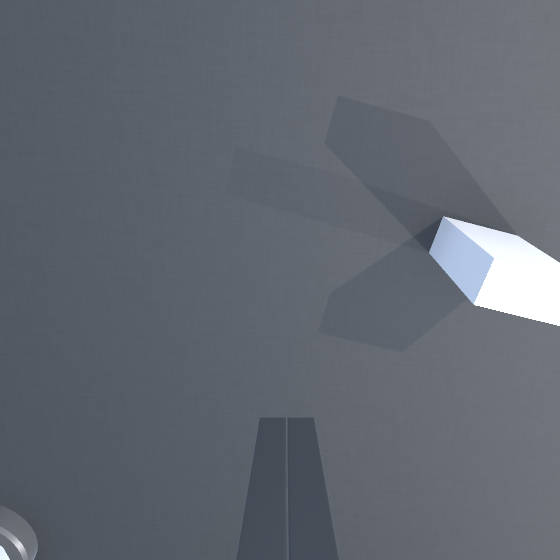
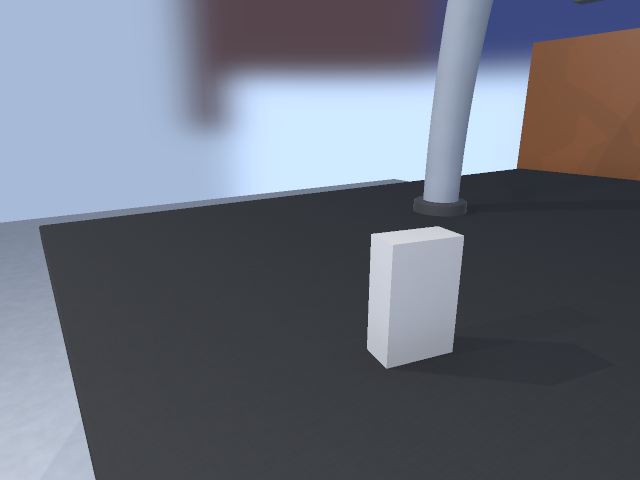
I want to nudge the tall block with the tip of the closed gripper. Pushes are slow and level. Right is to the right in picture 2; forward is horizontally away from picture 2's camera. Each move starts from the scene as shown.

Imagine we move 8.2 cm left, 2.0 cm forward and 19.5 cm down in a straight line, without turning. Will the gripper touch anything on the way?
No

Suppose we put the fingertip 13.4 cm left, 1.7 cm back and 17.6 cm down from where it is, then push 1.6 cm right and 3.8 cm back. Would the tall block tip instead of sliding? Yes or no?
Yes
